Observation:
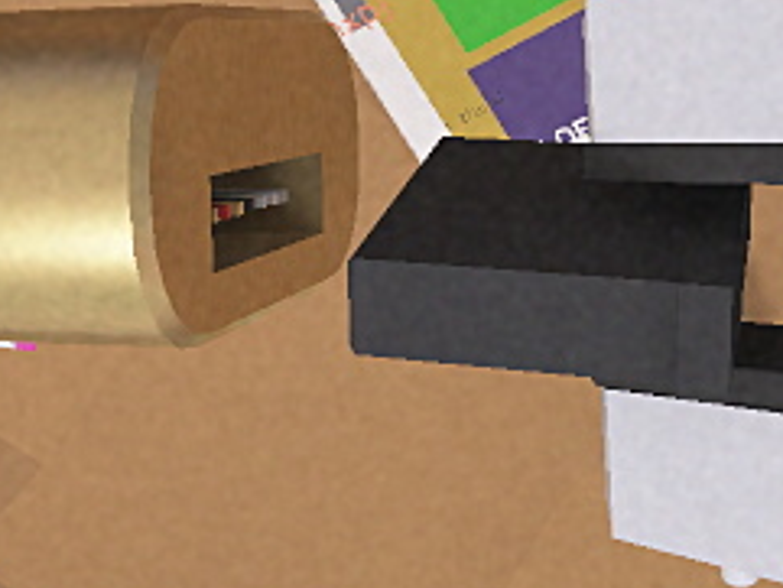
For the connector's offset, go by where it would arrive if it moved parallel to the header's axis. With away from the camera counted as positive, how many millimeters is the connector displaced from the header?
-8.5 mm
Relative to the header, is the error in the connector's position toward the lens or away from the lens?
Toward the lens
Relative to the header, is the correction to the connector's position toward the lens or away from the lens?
Away from the lens
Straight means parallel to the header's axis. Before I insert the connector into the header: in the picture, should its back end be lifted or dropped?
Lifted
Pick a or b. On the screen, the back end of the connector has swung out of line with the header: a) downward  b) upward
a
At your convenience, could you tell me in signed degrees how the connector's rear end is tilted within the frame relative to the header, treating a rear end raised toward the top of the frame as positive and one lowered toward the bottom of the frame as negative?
-3°
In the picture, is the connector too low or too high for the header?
It's too low in the picture.
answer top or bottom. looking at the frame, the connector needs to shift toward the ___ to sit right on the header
top
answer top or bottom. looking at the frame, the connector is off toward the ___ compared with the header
bottom
